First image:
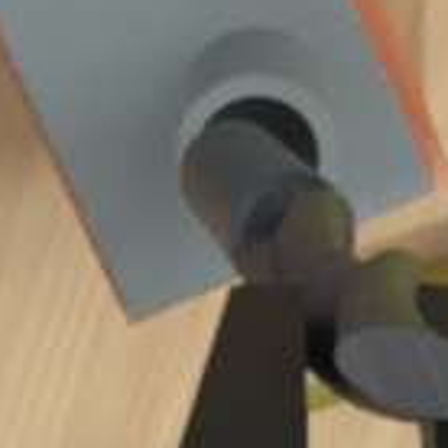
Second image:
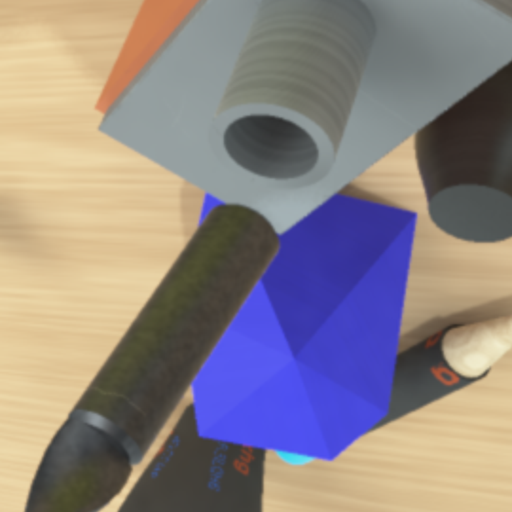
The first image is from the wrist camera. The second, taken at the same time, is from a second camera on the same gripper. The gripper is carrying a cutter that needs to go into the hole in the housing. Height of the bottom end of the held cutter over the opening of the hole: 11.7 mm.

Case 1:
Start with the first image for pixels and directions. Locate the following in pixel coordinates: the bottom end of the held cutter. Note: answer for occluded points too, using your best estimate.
(231, 172)

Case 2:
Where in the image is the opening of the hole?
(257, 157)

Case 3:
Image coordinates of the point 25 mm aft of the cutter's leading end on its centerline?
(268, 211)

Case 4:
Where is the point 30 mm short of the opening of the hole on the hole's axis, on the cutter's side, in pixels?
(258, 247)

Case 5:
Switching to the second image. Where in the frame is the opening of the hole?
(270, 147)

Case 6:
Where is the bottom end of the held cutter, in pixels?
(246, 226)

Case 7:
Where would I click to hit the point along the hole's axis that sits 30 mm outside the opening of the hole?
(205, 322)

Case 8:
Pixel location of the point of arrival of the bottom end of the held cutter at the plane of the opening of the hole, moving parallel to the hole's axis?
(270, 162)

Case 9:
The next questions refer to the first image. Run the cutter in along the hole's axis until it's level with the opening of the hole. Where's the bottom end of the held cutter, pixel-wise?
(232, 141)

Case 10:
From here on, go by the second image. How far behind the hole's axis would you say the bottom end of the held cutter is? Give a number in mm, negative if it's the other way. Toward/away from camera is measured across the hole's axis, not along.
3

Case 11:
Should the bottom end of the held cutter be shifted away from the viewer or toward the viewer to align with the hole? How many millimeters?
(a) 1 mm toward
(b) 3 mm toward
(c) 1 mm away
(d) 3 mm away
b

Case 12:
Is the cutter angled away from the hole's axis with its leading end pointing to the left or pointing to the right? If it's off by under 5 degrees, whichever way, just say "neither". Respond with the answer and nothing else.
Right

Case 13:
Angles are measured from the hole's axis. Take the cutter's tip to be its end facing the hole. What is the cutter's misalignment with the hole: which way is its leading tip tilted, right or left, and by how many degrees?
Right, 11 degrees
